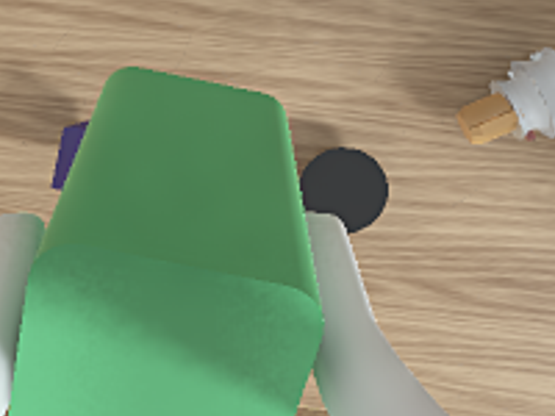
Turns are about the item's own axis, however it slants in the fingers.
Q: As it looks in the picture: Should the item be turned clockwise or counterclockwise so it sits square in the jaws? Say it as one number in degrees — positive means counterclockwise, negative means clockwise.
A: 11
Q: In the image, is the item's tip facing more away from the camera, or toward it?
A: away
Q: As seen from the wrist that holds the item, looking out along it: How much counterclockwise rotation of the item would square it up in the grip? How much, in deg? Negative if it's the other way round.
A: 11
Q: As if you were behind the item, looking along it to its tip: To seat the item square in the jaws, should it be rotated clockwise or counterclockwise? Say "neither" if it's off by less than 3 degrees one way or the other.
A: counterclockwise
